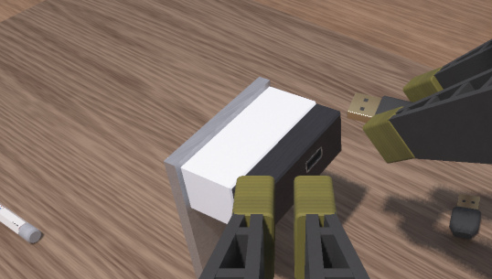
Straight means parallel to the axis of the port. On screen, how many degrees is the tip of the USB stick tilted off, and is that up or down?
4.7°, down
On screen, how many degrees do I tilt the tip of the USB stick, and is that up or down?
4.7°, up
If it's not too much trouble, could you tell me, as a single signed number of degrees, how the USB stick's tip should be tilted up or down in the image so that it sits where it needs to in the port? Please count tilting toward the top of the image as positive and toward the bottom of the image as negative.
+4.7°
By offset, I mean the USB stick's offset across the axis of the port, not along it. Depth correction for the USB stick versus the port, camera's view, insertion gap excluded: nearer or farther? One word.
farther
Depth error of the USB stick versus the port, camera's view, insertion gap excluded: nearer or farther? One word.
nearer
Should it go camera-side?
No.
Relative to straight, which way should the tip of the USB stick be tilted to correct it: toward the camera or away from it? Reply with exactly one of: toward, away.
away
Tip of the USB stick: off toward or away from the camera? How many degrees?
Toward, 11.8°
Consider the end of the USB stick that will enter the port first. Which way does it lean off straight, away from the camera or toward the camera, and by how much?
Toward the camera, 11.8°
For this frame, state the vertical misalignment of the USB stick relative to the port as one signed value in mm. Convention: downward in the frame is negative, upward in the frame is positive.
+28 mm
